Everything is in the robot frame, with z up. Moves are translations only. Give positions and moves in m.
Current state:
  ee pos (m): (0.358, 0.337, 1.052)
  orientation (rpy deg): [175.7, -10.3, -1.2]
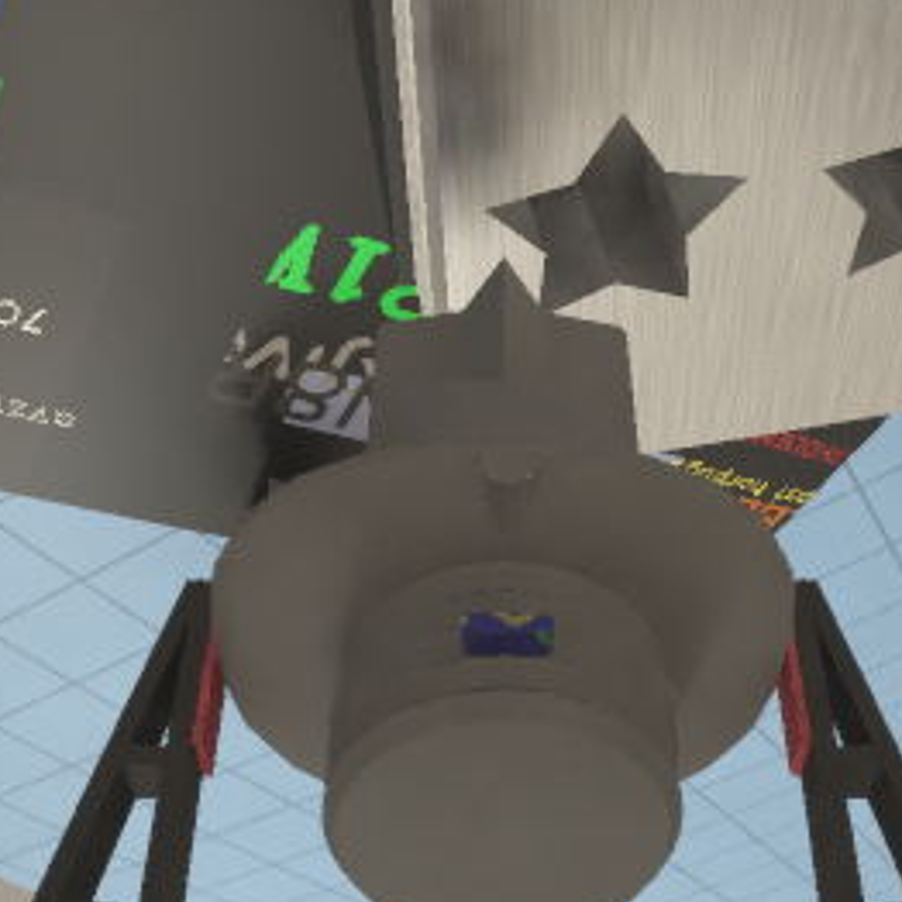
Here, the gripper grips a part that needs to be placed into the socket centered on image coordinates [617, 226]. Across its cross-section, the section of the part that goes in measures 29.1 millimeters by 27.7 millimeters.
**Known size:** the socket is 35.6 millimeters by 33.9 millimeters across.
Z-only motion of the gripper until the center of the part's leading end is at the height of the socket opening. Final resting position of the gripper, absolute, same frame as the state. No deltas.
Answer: (0.358, 0.337, 1.032)
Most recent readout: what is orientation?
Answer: [175.7, -10.3, -1.2]
